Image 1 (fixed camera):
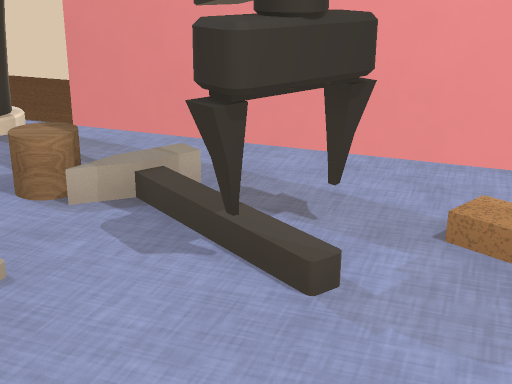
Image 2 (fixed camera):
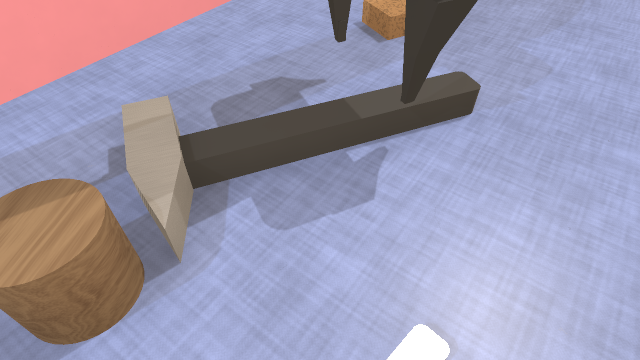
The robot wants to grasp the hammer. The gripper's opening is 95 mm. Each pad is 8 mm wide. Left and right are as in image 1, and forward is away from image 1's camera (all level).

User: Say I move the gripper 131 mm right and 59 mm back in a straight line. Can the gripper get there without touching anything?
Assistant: Yes
